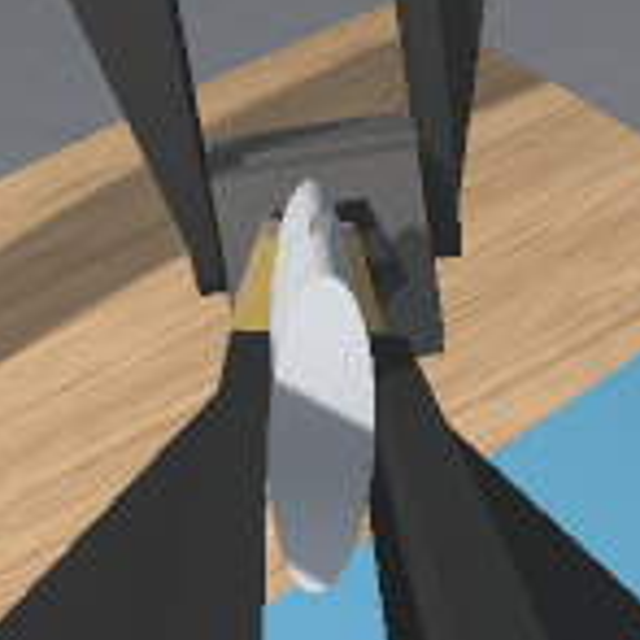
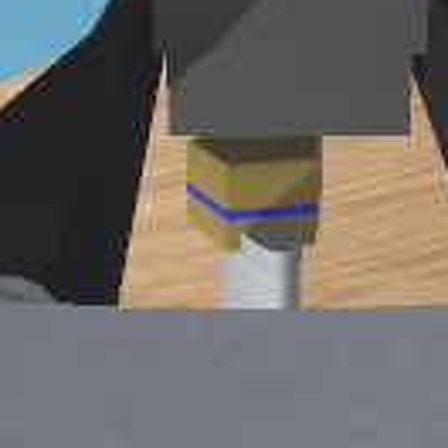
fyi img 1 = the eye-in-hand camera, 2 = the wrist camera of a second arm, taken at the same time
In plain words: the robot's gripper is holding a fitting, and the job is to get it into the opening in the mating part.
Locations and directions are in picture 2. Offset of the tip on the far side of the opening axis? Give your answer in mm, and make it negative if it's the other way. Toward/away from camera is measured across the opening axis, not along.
-0.6
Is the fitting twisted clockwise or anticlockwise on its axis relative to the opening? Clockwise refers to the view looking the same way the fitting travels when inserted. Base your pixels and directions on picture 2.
clockwise
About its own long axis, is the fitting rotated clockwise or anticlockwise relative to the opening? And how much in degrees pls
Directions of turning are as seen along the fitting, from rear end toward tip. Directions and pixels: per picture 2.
11° clockwise
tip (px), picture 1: [306, 279]
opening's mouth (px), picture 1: [330, 268]
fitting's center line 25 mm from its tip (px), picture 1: [310, 325]
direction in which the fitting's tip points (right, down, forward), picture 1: [0.00, -0.31, 0.95]
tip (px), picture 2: [259, 142]
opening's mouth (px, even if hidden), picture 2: [285, 100]
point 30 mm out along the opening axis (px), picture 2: [283, 283]
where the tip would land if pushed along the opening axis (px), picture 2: [259, 101]
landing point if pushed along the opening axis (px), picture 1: [305, 269]
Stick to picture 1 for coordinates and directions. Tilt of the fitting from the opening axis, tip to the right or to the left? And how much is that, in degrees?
0°
